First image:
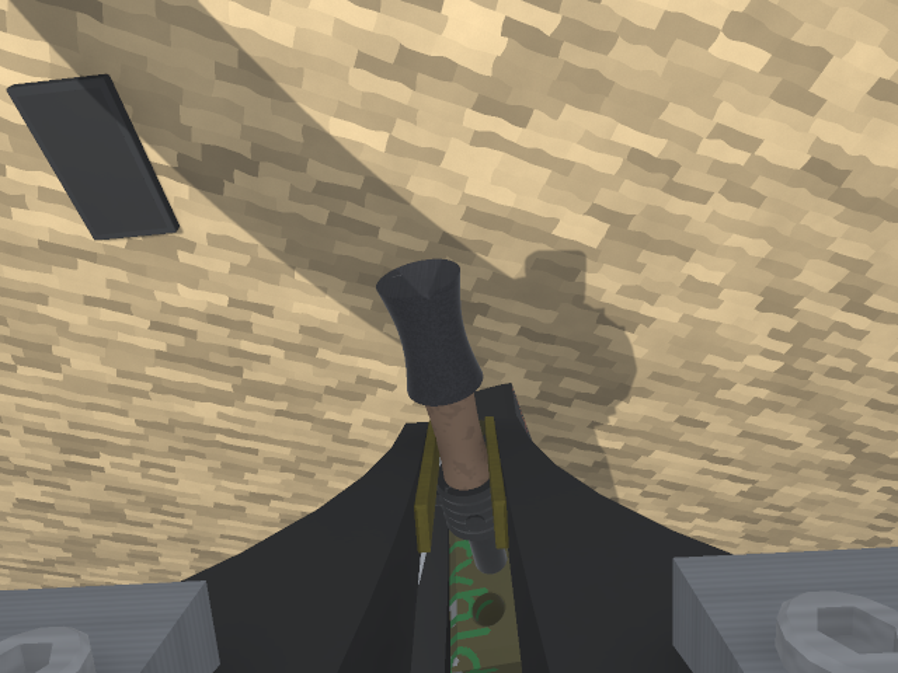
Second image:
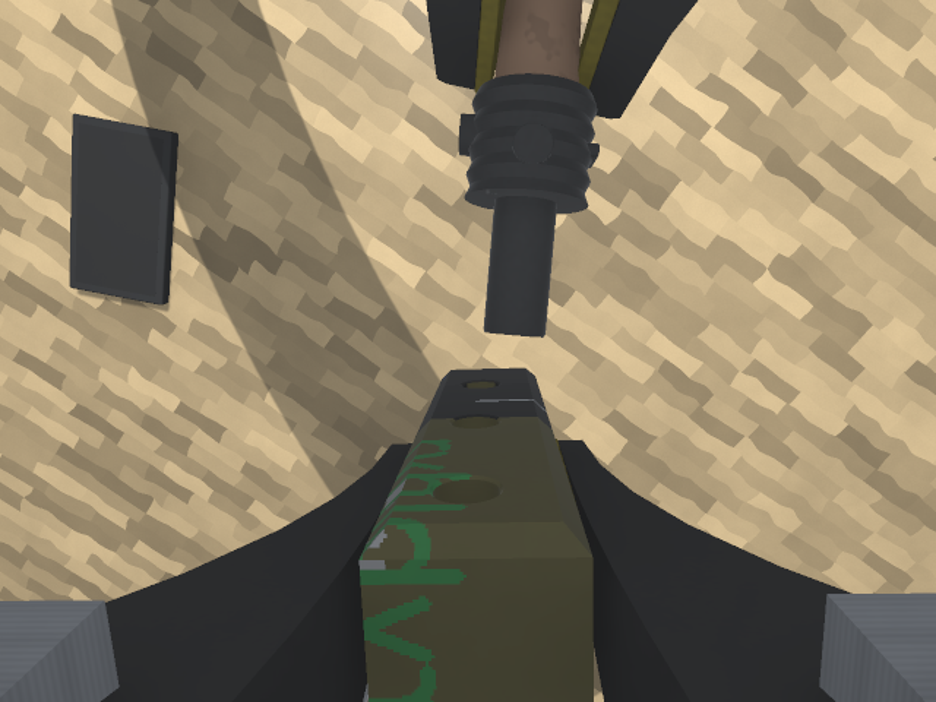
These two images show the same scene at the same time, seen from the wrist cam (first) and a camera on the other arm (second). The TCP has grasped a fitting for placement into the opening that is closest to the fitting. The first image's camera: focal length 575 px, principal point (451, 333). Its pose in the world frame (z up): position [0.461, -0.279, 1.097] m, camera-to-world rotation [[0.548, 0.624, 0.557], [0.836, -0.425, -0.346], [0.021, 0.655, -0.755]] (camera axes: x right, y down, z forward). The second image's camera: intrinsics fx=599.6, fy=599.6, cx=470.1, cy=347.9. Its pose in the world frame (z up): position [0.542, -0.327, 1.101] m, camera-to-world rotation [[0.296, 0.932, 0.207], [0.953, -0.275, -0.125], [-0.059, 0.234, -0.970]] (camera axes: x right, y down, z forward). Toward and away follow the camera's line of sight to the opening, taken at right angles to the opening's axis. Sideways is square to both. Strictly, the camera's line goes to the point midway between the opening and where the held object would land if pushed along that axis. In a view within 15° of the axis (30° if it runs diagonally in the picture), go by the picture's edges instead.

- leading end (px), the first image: (491, 560)
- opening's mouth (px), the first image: (487, 608)
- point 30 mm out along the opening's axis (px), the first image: (441, 526)
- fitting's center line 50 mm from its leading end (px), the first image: (435, 345)
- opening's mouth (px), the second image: (466, 488)
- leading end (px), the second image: (514, 334)
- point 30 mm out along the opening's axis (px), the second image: (455, 197)
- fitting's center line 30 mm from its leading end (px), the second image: (540, 33)
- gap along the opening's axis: 16 mm
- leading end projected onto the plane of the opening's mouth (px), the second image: (518, 487)
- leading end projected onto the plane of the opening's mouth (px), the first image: (512, 602)
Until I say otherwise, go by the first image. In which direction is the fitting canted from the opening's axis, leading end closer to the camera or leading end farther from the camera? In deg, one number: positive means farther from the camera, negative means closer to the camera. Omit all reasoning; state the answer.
-3.2
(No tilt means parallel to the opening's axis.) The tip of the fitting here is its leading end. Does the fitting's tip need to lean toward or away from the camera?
It needs to lean away from the camera.
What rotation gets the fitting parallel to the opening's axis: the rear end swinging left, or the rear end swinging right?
left
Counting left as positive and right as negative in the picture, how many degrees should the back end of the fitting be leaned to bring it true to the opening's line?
8.5°
